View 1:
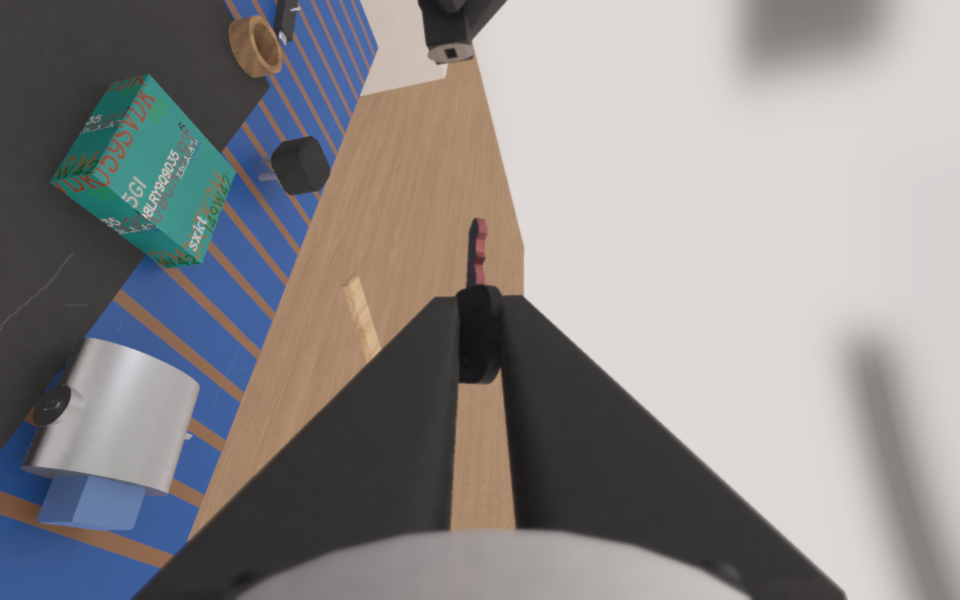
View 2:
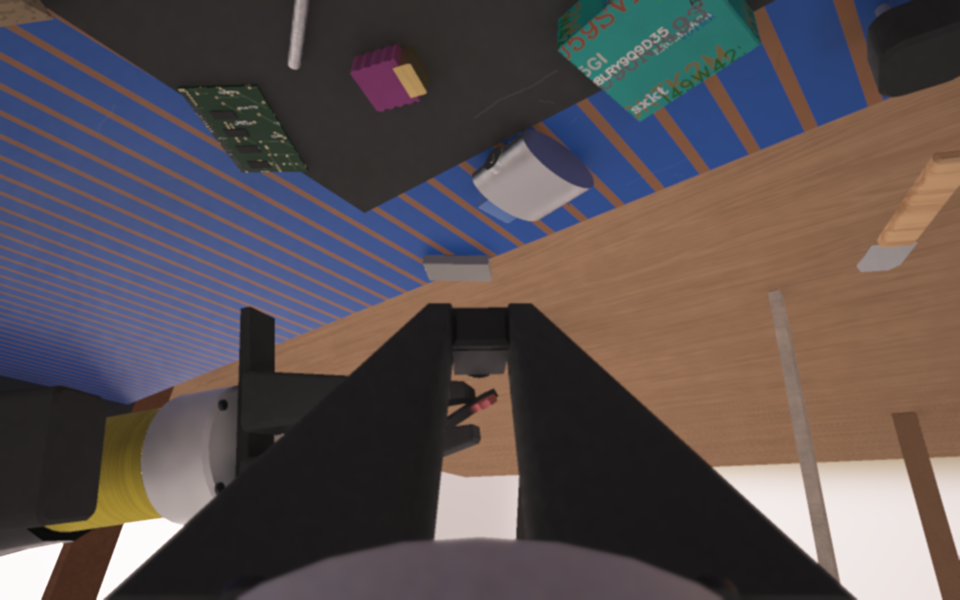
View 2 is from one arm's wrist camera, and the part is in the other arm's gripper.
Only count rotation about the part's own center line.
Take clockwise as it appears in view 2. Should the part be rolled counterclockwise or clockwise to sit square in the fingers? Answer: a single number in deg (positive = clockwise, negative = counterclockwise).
28
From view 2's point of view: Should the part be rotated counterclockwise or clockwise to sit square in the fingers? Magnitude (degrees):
28 degrees clockwise
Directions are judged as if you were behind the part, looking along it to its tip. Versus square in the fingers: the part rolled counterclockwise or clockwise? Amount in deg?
28 degrees clockwise
